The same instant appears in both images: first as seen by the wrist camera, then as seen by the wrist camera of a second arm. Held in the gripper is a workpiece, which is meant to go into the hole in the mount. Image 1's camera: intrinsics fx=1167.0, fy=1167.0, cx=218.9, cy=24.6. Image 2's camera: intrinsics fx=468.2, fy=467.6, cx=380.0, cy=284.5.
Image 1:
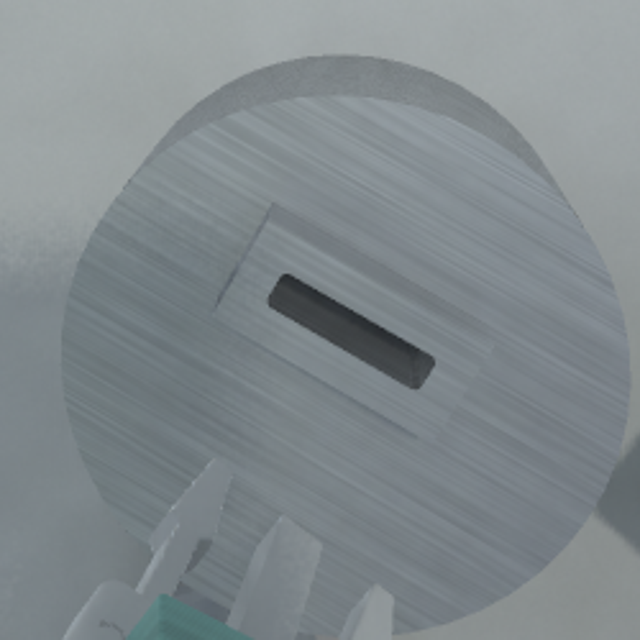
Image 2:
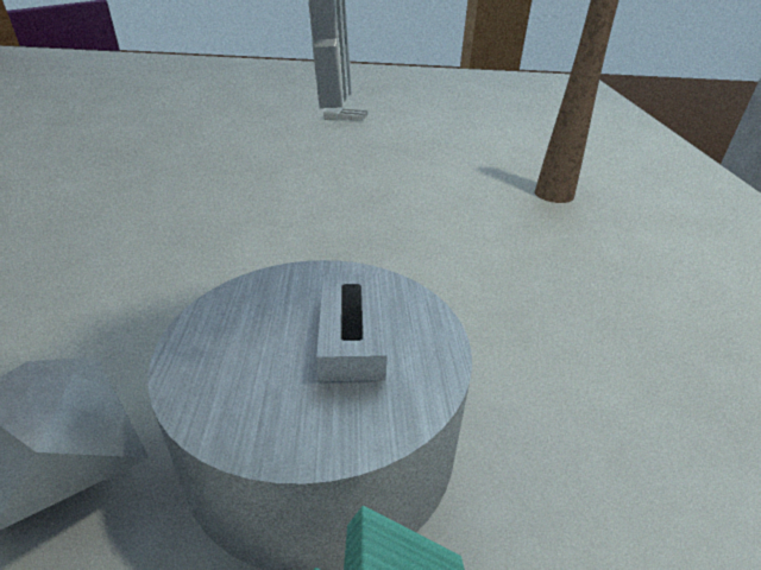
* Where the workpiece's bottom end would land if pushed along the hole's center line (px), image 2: (341, 300)
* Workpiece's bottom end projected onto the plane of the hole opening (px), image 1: (313, 332)
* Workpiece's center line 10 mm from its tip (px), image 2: (332, 50)

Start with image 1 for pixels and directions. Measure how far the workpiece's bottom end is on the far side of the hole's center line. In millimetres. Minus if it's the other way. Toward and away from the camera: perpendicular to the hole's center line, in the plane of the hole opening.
0.7

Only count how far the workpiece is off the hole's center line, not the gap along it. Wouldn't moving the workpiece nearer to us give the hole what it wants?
Yes
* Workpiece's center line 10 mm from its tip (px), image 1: (269, 603)

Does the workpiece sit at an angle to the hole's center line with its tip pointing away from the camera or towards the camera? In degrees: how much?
1° towards
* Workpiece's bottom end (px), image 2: (337, 100)
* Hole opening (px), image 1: (350, 331)
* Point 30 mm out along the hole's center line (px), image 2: (351, 213)

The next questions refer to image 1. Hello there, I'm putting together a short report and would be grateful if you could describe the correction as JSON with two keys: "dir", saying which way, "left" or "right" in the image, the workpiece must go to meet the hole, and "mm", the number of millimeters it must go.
{"dir": "right", "mm": 5.4}

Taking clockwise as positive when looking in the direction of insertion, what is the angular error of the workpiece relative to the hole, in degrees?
5°
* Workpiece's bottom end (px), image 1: (290, 543)

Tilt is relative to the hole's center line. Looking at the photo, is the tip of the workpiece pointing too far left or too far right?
It's pointing too far right.

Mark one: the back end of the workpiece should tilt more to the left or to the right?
right
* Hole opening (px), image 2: (351, 310)

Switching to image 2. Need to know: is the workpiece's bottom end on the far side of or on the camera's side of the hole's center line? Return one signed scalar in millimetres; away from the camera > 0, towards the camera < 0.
4.6

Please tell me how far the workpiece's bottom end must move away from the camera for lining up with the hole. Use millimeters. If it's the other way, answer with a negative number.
-4.6

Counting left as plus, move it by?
-2.9 mm

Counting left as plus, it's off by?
2.9 mm
